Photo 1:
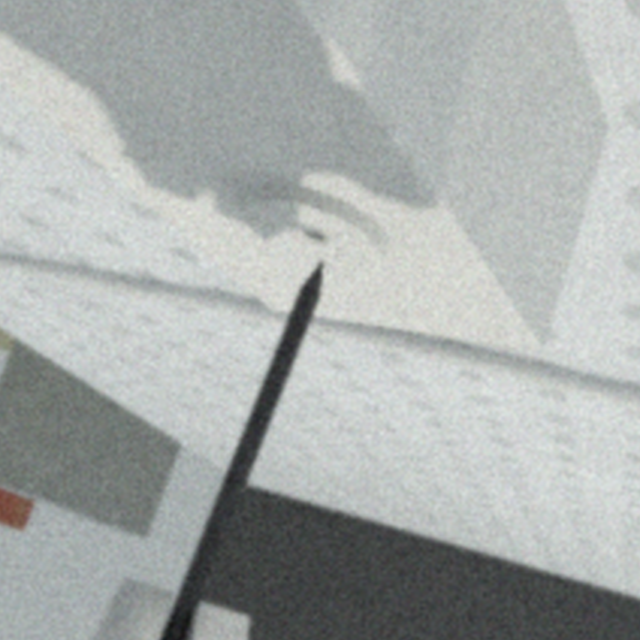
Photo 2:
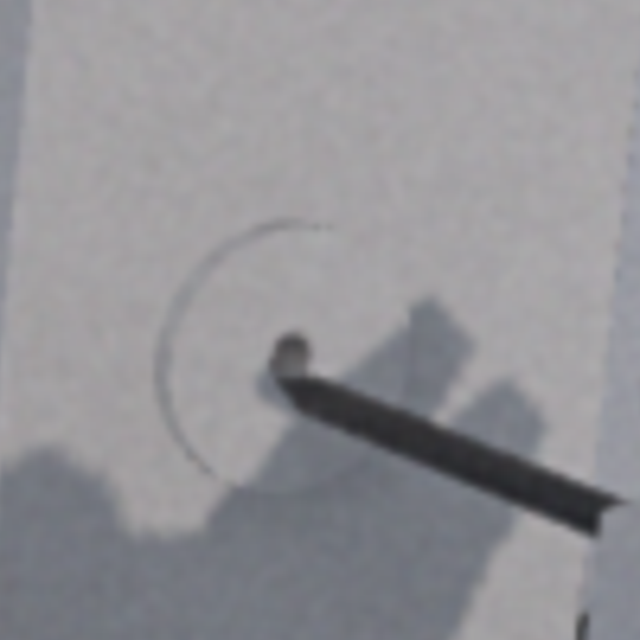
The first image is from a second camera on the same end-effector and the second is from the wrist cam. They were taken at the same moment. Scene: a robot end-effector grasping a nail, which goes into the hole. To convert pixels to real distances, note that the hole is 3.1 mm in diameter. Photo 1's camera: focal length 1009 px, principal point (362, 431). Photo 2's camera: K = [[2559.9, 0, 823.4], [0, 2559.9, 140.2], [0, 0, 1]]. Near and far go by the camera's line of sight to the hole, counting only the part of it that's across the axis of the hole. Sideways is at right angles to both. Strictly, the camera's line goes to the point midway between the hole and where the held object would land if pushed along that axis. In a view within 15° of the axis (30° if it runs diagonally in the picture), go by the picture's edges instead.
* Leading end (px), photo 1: (322, 260)
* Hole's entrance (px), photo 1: (313, 238)
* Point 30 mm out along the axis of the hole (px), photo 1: (227, 479)
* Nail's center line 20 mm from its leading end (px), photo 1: (259, 420)
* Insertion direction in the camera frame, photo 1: [0.31, -0.93, 0.19]
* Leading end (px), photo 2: (277, 381)
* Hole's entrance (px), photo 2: (294, 360)
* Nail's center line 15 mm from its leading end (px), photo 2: (412, 437)
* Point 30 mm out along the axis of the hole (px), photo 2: (566, 467)
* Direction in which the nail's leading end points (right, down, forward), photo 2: [-0.68, -0.15, 0.72]
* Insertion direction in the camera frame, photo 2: [-0.66, -0.14, 0.74]
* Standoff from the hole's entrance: 3.0 mm
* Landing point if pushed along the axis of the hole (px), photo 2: (254, 371)
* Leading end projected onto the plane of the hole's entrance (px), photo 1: (330, 237)

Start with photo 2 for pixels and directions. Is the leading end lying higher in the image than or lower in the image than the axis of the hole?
Lower

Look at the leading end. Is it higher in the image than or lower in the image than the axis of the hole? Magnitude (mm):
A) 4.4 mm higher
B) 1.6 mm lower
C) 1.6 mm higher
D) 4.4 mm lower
B

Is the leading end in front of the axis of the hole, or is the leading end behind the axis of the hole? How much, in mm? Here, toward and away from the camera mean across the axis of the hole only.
2.4 mm in front

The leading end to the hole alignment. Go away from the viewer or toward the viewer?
Away

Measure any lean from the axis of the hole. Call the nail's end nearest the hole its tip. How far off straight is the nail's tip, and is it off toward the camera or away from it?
2°, toward the camera

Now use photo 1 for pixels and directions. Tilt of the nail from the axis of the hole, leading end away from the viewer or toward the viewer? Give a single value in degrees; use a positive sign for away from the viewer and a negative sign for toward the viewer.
0

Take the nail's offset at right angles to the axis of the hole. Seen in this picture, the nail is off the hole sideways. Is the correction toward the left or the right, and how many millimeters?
Toward the left, 1.9 mm

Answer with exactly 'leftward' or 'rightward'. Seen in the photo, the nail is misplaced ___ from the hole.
rightward
